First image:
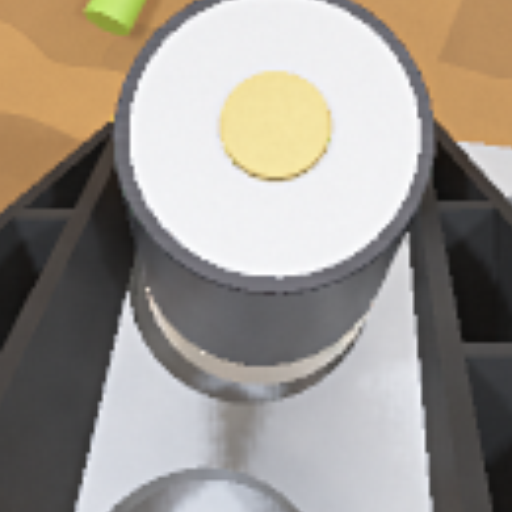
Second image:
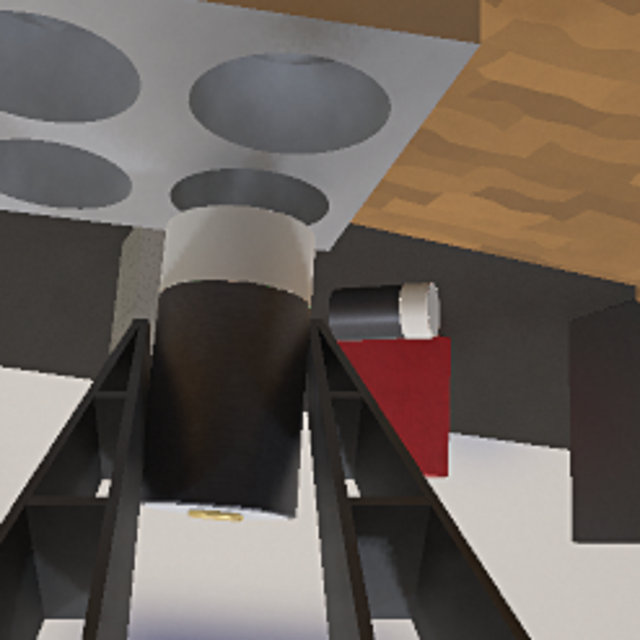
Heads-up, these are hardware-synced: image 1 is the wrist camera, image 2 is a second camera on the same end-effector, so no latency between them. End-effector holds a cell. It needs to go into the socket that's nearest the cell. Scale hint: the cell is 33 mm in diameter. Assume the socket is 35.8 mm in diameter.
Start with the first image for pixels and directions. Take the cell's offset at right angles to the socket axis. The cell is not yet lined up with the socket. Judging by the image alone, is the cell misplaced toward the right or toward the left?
Toward the right

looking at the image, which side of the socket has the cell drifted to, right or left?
right

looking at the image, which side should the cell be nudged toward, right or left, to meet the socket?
left
